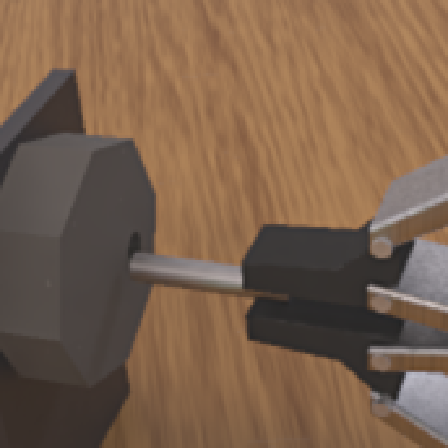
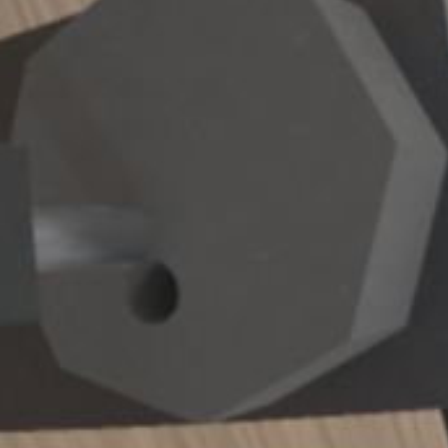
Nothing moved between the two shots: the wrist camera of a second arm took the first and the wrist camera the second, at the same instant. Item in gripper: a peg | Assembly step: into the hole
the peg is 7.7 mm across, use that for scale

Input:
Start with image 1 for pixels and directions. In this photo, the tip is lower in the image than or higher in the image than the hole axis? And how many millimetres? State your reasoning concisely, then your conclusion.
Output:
Tip at x=135, y=266, hole at x=134, y=248
Gap along the axis ≈ 3.3 mm
Pushed straight in, it lands at x=123, y=265
Its miss has a component of 18.2 px down in the image
Scale that way ≈ 3.82 px/mm
Offset = 18.2 / 3.82 = 4.8 mm
Answer: Lower, 4.8 mm

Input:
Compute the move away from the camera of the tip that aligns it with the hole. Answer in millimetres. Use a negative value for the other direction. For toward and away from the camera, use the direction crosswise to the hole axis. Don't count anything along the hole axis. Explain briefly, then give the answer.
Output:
Image 1: tip at x=135, y=266, hole at x=134, y=248
Image 2: tip at x=129, y=237, hole at x=151, y=292
Let g be the gap along the axis, d the offset away from image 1's camera, and s the offset downward in image 1
s ≈ 4.8 mm
In image 1 it looks 0.9 mm out along the axis: 0.93 g + 0.37 d = 0.9
In image 2 it looks -7.6 mm across the axis (down is positive): 0.81 d - 0.59 s = -7.6
Solving: g = 3.3 mm, d = -5.9 mm
Answer: 5.9

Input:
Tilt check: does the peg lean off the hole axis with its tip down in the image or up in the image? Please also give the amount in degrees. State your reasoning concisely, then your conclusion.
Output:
Tip at x=135, y=266
20 mm back along its center line: x=208, y=277
If it were straight, that would be at x=208, y=275
The difference has a component of 1.1 px down in the image
At about 3.96 px/mm, that's 1.1 / 3.96 = 0.3 mm
Its back end leans asin(0.3 / 20) = 1° that way, so its tip points up in the image
Answer: Up, 1 degree
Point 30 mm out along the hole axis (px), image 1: x=242, y=261
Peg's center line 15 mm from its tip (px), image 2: x=54, y=238
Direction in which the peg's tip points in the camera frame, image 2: [0.45, -0.04, 0.89]
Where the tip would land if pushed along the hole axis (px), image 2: x=143, y=236
